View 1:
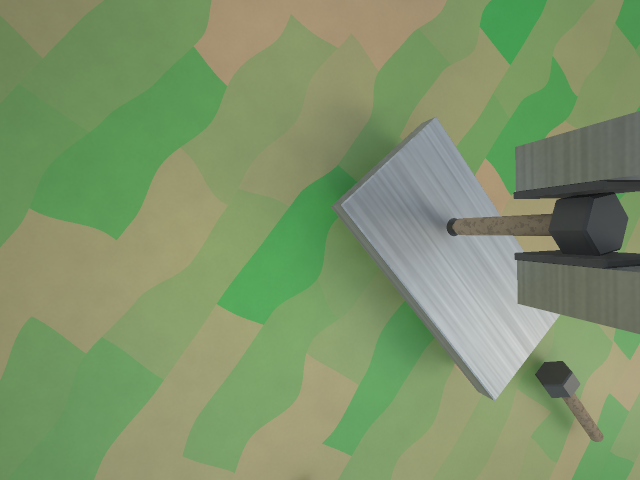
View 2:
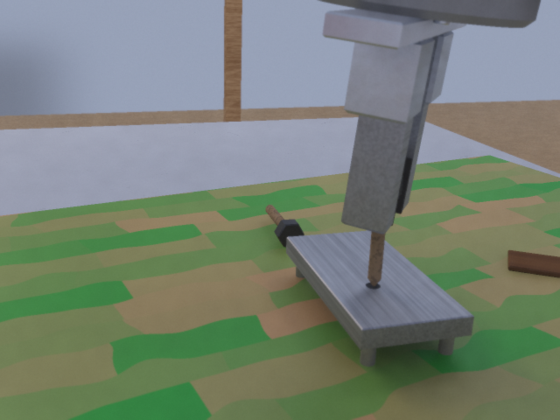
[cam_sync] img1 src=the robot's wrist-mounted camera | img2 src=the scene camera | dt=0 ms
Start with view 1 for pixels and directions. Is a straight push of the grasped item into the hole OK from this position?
Yes. It's lined up and straight, so guide it straight in.
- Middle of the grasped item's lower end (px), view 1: (453, 226)
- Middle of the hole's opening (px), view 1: (454, 227)
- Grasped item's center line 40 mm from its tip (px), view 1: (599, 223)
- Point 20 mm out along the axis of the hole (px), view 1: (511, 226)
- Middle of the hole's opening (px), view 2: (373, 285)
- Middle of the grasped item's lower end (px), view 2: (373, 285)
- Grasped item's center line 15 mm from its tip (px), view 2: (377, 246)
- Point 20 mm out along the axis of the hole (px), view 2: (377, 233)
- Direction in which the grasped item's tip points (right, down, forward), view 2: [-0.03, 0.94, 0.33]
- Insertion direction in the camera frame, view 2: [-0.03, 0.94, 0.33]
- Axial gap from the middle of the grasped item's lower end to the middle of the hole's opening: 0.1 mm
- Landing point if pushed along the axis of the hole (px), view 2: (373, 285)
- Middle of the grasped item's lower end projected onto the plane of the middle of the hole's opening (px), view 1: (453, 226)

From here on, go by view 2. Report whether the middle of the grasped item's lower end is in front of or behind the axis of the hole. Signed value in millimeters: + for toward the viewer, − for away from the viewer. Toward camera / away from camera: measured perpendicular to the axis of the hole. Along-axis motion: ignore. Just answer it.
+0.1
